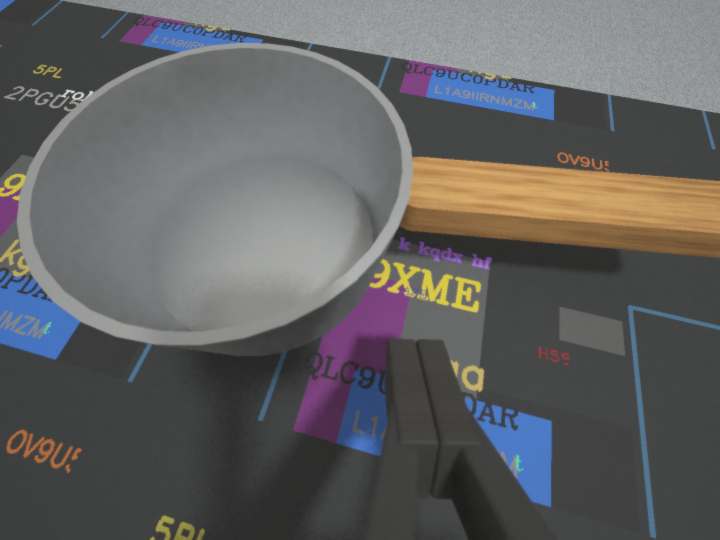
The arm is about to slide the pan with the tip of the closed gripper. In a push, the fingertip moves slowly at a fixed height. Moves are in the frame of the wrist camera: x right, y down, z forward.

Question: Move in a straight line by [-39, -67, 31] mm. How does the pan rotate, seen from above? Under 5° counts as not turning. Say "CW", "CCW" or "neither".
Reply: CCW

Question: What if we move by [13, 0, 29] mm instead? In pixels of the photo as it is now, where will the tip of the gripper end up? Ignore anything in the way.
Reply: [433, 344]

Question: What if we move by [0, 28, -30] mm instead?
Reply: [434, 522]
